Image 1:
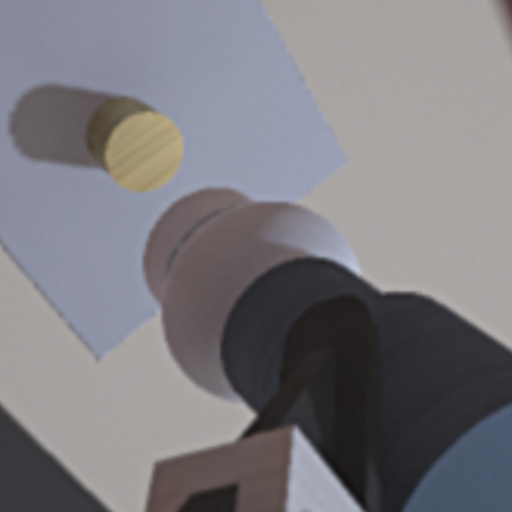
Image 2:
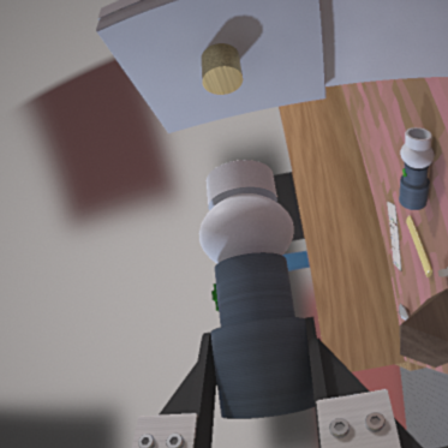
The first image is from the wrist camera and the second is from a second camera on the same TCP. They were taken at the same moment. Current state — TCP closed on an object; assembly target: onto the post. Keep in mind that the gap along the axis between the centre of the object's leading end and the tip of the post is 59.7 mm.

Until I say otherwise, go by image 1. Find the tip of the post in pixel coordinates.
(145, 152)
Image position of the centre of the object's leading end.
(209, 254)
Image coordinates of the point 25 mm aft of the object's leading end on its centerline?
(275, 315)
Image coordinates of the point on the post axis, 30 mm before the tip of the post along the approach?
(192, 190)
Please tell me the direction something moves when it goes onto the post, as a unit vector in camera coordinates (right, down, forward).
[-0.54, -0.38, 0.75]
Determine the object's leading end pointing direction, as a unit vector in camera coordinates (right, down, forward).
[-0.54, -0.38, 0.75]
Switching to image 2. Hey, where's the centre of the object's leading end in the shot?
(239, 178)
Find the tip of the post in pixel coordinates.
(222, 81)
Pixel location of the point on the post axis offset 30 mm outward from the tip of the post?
(228, 129)
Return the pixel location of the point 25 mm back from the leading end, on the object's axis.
(247, 244)
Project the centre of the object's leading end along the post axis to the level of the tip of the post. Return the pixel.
(226, 67)
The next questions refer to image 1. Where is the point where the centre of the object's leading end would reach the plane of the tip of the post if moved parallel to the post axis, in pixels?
(109, 161)
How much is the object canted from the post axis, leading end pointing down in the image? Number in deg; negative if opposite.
0
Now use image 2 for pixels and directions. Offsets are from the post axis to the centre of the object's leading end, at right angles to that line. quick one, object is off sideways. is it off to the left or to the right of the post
to the right
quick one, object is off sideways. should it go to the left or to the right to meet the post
to the left
